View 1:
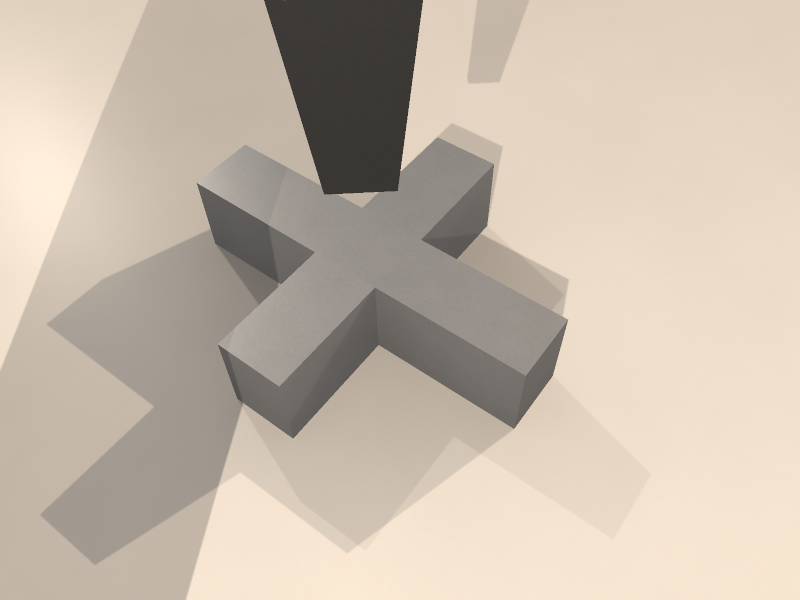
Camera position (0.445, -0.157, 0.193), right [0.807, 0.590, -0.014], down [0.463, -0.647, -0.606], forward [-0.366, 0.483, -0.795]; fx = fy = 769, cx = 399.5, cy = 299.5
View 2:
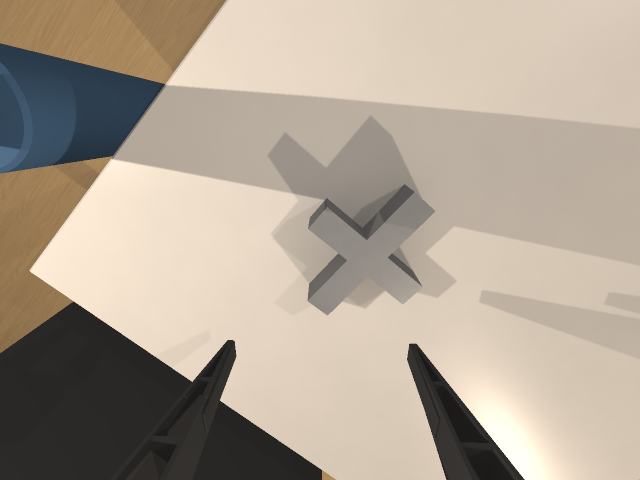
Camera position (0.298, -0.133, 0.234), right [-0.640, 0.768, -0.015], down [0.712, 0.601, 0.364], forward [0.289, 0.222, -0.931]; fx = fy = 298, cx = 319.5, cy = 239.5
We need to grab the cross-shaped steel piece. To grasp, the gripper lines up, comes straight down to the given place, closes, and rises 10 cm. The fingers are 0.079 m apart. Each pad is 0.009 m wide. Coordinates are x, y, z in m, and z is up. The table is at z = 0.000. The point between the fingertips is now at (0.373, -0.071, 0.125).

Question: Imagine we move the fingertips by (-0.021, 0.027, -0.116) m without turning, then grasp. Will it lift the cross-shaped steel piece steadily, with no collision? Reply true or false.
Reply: true

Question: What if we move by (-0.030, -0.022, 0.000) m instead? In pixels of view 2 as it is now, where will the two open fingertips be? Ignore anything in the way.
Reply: (232, 276) and (424, 279)

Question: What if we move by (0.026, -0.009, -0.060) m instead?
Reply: (227, 301) and (346, 303)

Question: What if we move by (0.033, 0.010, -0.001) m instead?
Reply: (215, 397) and (372, 400)

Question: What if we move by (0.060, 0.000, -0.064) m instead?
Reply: (214, 336) and (324, 338)
